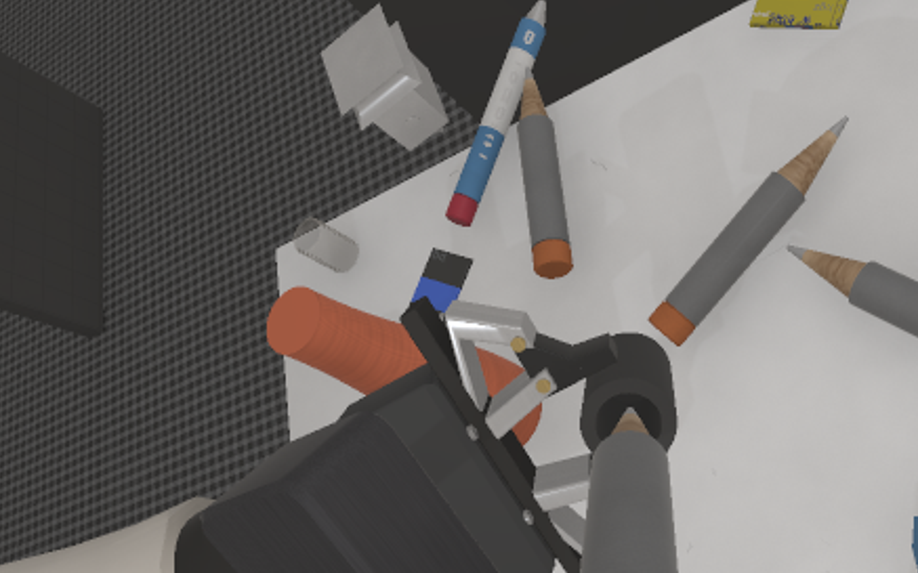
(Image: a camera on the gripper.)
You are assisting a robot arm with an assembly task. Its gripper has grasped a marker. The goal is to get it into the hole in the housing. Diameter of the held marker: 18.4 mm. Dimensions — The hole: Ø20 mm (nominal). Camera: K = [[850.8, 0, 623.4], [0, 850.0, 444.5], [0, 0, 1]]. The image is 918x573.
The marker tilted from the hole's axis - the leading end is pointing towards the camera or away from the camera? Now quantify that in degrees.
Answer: 0°
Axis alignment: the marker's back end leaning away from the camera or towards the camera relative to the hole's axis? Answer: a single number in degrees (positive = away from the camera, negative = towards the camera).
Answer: 0
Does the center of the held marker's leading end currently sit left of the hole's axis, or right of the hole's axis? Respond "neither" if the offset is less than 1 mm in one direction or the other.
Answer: neither
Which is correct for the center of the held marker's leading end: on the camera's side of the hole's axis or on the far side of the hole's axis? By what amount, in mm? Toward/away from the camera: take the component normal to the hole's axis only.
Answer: 11.3 mm to the camera's side
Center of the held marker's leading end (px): (630, 410)
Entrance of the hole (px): (628, 424)
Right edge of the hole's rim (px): (662, 424)
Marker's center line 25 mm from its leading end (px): (630, 447)
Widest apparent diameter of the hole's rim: 67 px
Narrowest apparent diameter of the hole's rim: 61 px
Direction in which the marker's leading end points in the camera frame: [0.01, -0.41, 0.91]
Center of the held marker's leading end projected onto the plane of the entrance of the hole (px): (630, 388)
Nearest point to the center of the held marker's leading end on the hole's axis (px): (628, 447)
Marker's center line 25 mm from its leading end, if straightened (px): (630, 447)
